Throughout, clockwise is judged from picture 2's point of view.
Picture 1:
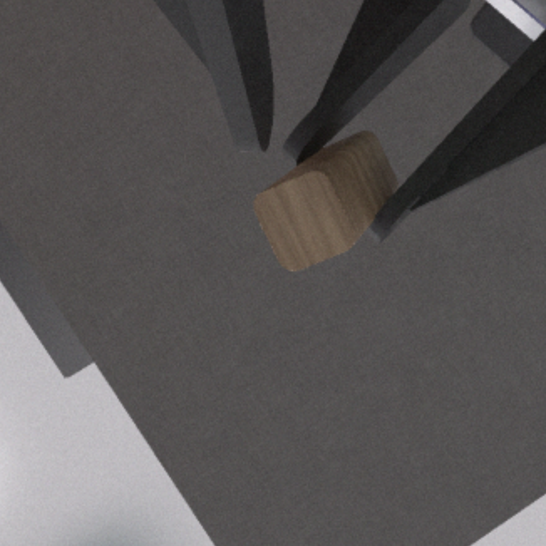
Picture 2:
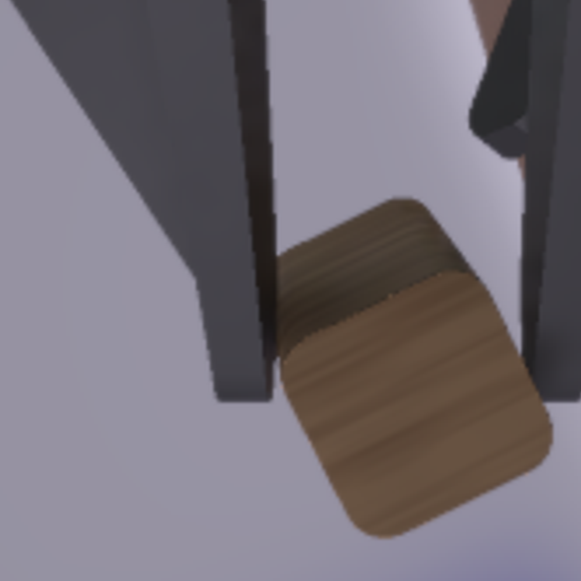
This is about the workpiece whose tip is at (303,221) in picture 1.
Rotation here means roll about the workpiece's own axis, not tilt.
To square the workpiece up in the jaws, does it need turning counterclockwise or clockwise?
Clockwise

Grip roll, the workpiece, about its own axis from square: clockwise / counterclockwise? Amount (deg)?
Counterclockwise, 26°
